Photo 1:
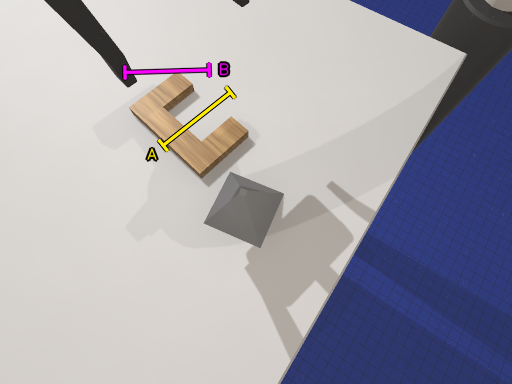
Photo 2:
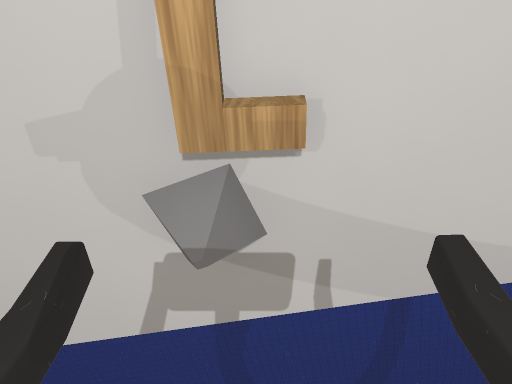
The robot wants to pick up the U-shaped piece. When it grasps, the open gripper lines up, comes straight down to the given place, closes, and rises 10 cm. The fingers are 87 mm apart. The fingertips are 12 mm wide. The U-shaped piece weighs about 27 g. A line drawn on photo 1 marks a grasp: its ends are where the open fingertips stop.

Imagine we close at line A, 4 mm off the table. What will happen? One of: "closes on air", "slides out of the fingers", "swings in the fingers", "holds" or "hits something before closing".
holds
